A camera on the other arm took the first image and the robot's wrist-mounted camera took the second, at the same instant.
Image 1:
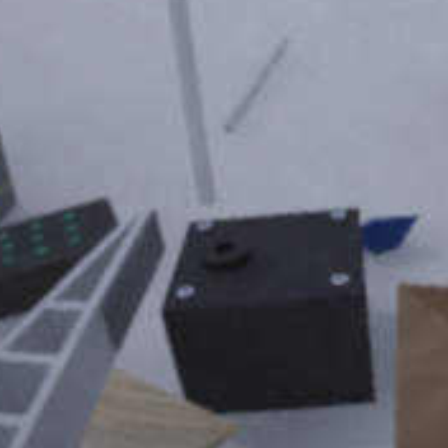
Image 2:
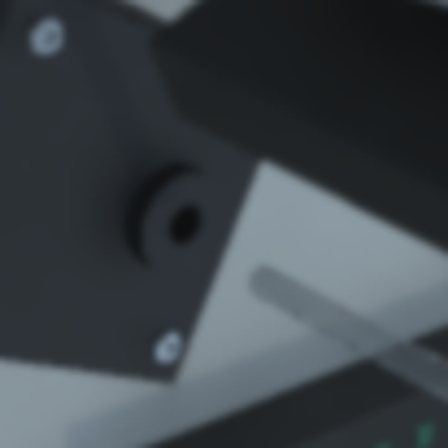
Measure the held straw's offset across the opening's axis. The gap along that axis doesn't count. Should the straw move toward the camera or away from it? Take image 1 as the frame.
toward

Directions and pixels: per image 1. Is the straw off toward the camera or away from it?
away

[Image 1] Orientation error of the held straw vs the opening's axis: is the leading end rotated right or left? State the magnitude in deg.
0°

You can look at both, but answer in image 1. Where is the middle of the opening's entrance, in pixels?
(224, 247)

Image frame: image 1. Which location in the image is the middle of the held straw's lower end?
(208, 202)

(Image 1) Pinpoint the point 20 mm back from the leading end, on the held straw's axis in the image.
(195, 125)

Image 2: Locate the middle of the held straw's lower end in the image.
(260, 279)

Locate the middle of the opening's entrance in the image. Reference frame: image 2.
(185, 224)

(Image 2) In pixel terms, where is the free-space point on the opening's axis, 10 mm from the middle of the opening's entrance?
(243, 256)

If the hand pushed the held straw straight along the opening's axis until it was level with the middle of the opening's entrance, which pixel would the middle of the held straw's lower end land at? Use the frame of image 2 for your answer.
(192, 243)

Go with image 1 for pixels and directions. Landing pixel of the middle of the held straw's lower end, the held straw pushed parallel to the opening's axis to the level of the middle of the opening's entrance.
(216, 244)
